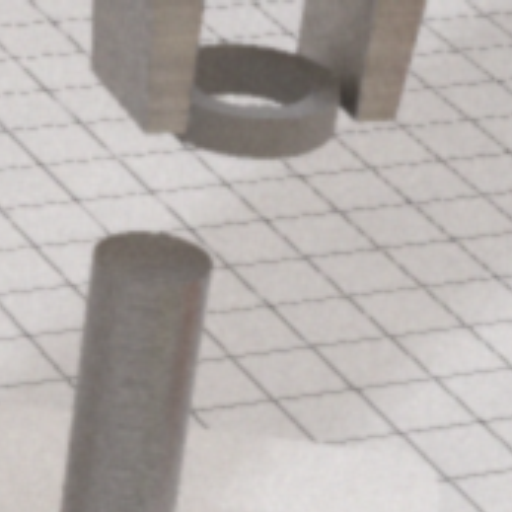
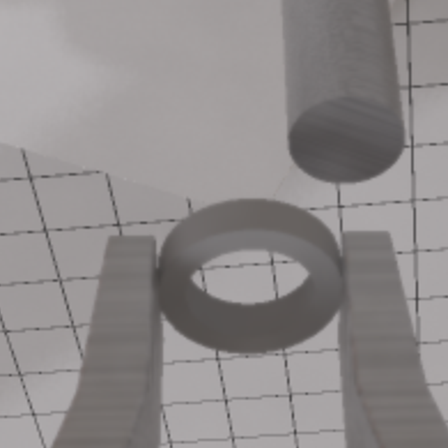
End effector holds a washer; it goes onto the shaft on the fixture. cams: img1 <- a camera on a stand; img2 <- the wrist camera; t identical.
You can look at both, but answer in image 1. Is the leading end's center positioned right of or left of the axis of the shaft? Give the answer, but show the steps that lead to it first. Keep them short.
Leading end at [244, 121], shaft at [152, 257]
Gap along the axis ≈ 13.1 mm
Pushed straight on, it lands at [228, 230]
Its miss has a component of 70.7 px right
Scale that way ≈ 9.0 px/mm
Offset = 70.7 / 9.0 = 7.9 mm
Final answer: right

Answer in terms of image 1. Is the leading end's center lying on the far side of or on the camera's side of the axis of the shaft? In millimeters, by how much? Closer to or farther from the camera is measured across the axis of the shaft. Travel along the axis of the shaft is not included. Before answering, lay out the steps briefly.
Image 1: leading end at [244, 121], shaft at [152, 257]
Image 2: leading end at [249, 261], shaft at [346, 141]
Let g be the gap along the axis, d the offset away from image 1's camera, and s the offset to the right in image 1
s ≈ 7.9 mm
In image 1 it looks 15.9 mm out along the axis: 0.9 g + 0.43 d = 15.9
In image 2 it looks -11.7 mm across the axis (right is positive): -0.51 d - 0.86 s = -11.7
Solving: g = 13.1 mm, d = 9.6 mm
Final answer: far side, 9.6 mm
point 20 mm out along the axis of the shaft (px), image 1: [176, 87]
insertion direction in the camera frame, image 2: [-0.03, -0.72, 0.69]
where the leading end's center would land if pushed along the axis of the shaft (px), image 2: [248, 177]

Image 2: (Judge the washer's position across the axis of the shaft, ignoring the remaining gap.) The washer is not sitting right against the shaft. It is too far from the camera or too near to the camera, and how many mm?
Too far from the camera, by 4.8 mm.

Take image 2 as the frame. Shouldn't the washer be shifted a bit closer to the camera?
Yes
